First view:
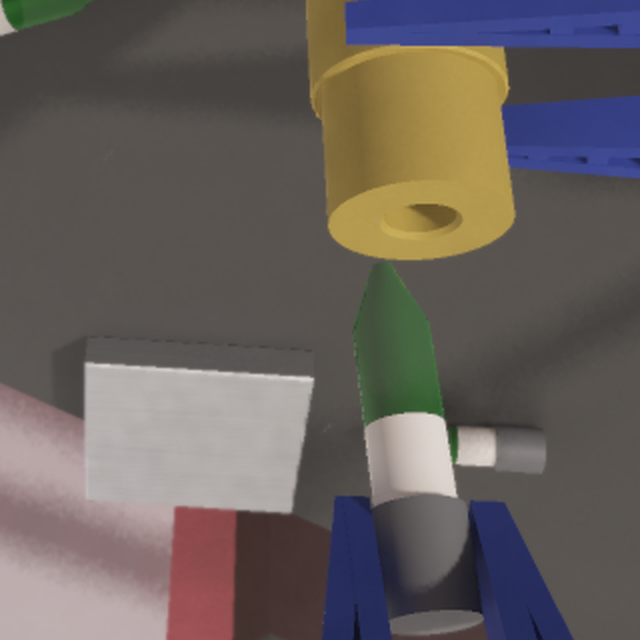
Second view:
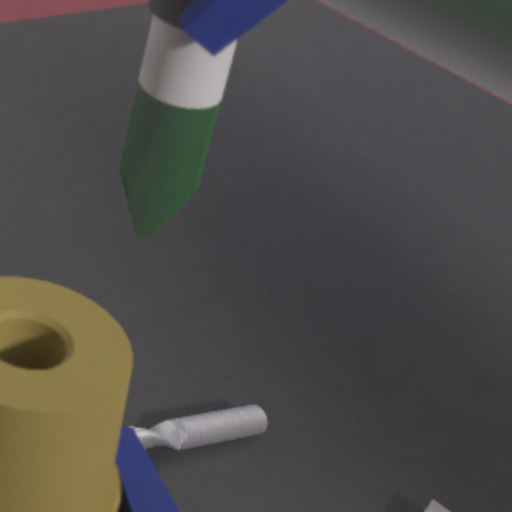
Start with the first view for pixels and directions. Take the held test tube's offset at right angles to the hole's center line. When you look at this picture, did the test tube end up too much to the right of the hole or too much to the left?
left
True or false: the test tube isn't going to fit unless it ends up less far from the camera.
False
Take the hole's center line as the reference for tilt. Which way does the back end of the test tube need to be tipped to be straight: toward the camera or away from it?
The back end needs to be tipped away from the camera.
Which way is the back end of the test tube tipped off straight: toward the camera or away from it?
The back end is tipped toward the camera.
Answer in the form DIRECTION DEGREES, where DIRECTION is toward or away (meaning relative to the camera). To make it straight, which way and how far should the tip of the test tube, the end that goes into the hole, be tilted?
toward 2
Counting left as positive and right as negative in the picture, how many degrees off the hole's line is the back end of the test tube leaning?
-3°
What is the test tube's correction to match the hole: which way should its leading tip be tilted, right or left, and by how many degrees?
Right, 3 degrees
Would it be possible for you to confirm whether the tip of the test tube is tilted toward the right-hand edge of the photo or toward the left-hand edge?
It is tilted toward the left-hand edge.
